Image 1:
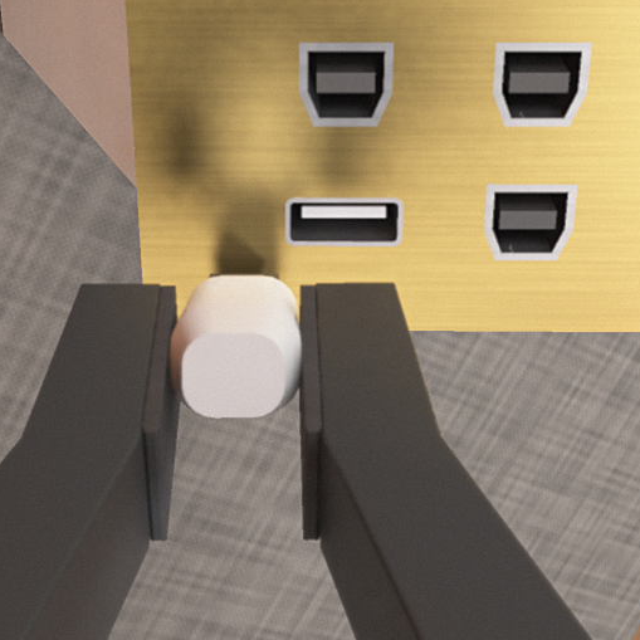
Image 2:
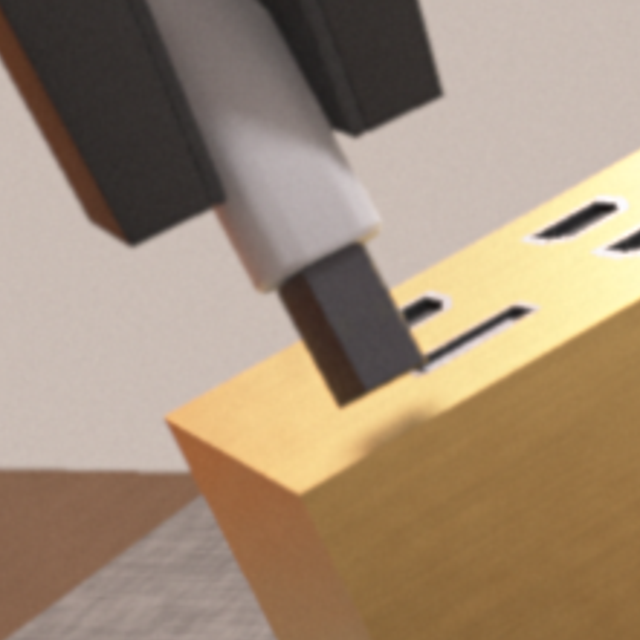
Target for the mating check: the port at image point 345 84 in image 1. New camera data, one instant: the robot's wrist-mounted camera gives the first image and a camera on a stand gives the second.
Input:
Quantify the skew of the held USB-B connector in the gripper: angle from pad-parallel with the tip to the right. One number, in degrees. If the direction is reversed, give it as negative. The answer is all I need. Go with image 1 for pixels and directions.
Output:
0

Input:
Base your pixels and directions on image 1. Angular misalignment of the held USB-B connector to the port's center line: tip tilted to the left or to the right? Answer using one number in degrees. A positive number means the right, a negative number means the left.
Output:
-1

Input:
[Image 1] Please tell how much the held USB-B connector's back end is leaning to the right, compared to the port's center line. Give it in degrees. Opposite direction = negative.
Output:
1

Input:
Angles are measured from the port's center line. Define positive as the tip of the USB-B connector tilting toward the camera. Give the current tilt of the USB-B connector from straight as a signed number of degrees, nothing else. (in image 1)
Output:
-19

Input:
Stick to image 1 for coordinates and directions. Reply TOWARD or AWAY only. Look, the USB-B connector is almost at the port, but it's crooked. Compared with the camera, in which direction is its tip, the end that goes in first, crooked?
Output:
AWAY

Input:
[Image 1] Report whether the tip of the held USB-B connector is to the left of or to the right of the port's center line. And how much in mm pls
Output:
10.2 mm left

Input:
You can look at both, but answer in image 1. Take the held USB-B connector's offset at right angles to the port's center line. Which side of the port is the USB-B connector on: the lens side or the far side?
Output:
the far side

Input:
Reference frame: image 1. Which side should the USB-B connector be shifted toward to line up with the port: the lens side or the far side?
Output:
the lens side
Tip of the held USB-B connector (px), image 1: [244, 304]
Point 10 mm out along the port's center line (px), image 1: [347, 114]
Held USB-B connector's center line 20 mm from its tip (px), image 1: [239, 335]
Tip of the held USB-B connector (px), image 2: [387, 384]
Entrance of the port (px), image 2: [404, 319]
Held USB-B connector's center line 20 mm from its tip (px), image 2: [278, 181]
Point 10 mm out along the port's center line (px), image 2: [362, 230]
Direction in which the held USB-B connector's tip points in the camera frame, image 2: [0.47, 0.88, -0.02]
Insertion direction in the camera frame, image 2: [0.41, 0.86, 0.30]
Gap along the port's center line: 3.0 mm
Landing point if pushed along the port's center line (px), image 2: [401, 413]
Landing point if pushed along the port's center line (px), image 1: [246, 292]

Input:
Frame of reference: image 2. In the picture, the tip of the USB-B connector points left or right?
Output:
right

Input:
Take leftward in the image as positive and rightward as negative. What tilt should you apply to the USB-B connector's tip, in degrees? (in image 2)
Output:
3°
